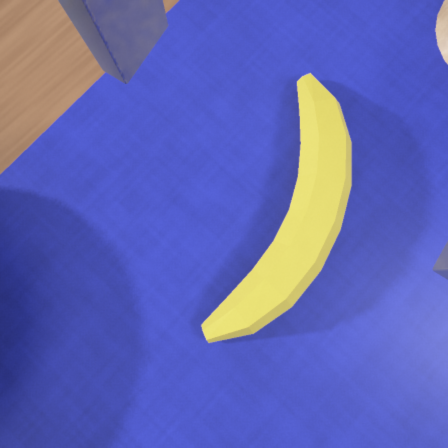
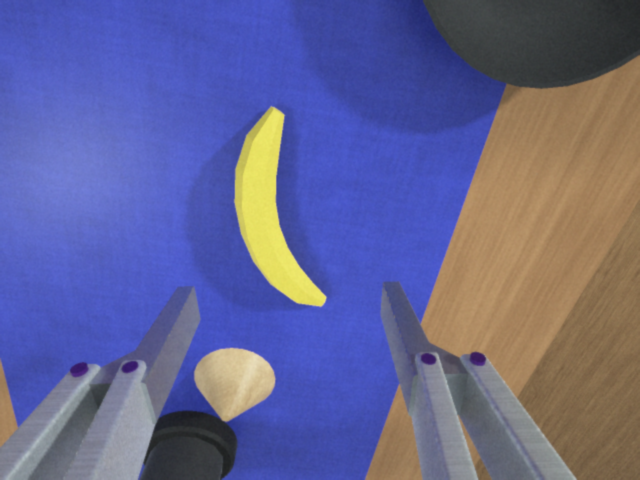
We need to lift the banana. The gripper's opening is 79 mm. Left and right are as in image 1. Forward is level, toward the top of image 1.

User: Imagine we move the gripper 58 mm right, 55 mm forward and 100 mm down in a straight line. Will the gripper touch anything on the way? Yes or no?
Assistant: No
